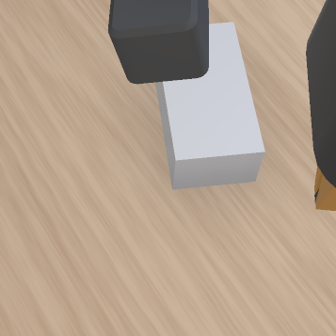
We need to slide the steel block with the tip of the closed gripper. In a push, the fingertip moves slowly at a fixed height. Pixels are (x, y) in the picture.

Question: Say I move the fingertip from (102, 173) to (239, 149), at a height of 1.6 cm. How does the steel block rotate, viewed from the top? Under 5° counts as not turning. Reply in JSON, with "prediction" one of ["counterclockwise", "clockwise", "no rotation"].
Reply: {"prediction": "counterclockwise"}
